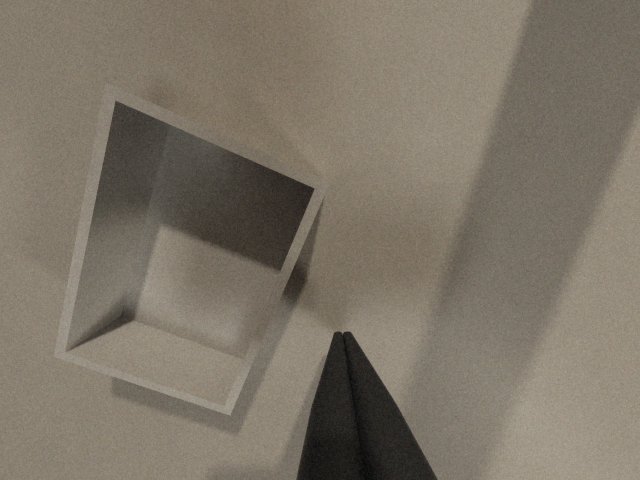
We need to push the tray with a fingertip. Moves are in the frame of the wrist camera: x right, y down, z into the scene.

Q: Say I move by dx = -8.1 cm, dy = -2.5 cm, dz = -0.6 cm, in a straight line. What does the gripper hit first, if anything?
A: The tray

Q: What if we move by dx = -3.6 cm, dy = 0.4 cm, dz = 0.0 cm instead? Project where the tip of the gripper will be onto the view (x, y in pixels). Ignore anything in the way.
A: (268, 352)

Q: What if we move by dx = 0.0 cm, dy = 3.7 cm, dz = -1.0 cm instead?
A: (344, 437)
